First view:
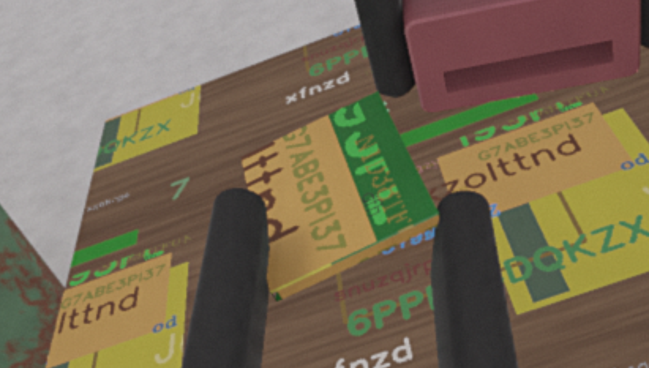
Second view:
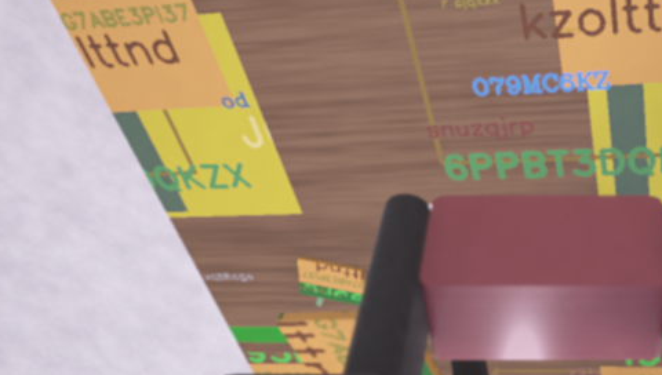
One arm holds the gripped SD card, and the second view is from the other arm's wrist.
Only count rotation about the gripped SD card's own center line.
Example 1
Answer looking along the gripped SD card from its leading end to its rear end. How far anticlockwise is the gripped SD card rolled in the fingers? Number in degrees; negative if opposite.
-23.0
